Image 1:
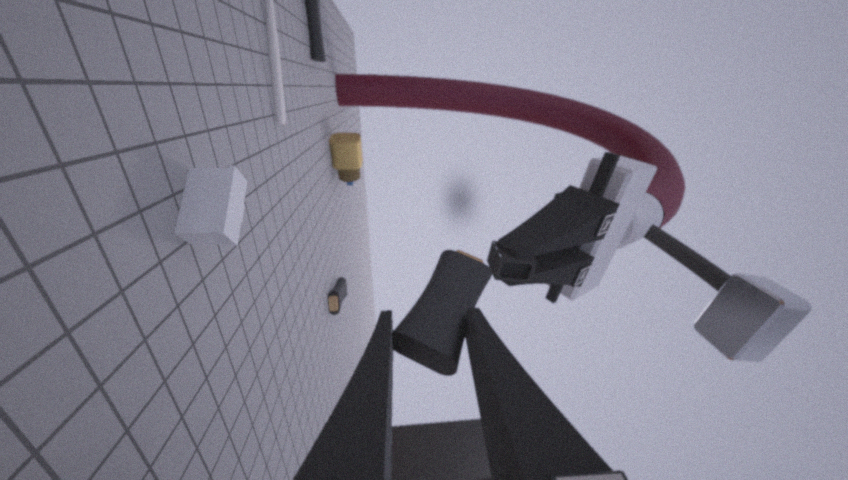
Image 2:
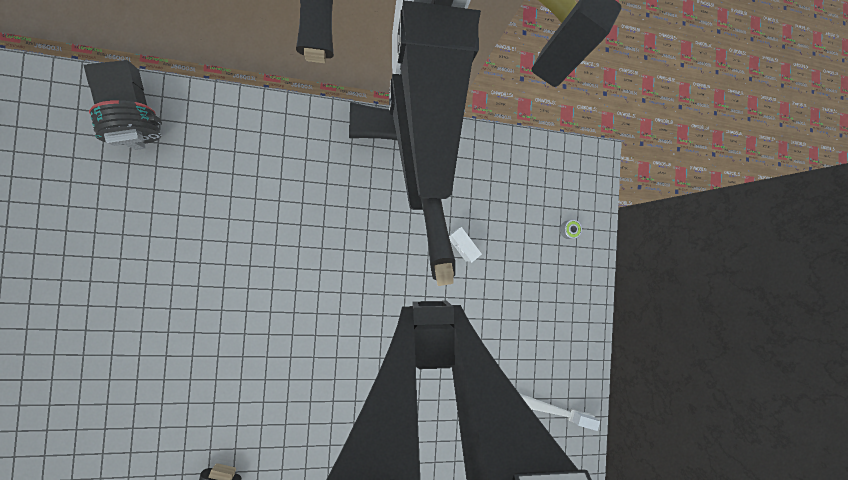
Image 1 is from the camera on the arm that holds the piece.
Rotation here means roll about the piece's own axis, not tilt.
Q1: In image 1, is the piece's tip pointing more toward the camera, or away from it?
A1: away
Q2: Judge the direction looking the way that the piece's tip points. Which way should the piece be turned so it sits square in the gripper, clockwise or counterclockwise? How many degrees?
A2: 13° counterclockwise
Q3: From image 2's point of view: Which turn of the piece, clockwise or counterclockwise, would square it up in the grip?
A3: clockwise
